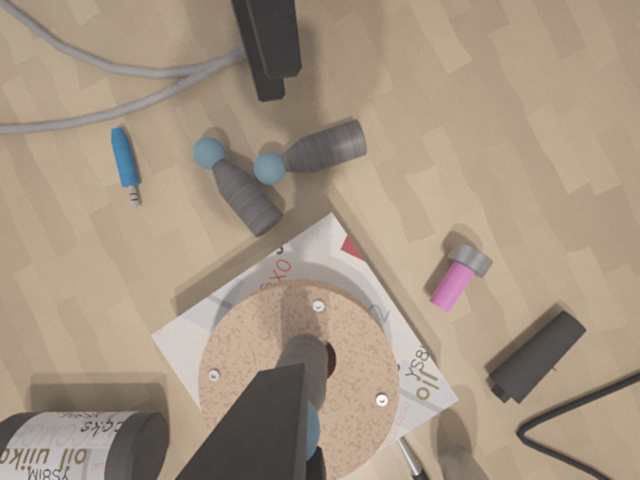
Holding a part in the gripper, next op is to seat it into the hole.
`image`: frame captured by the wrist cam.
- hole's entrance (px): [311, 359]
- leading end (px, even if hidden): [304, 356]
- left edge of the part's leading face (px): [283, 352]
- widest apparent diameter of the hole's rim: 50 px
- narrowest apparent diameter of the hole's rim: 49 px
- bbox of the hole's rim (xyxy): [286, 334, 336, 384]
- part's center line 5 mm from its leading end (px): [303, 361]
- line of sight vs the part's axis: 21 degrees
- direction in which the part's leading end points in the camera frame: [0.04, 0.00, 1.00]
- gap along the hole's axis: 1 mm
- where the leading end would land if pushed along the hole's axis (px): [305, 355]
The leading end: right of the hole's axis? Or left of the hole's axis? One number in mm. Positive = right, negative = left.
-3
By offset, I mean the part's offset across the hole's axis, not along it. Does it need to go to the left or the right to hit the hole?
right
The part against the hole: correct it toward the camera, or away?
away
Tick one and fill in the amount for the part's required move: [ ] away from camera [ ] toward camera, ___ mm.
Away from camera, 1 mm
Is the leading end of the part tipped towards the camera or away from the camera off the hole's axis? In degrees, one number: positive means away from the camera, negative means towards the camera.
1
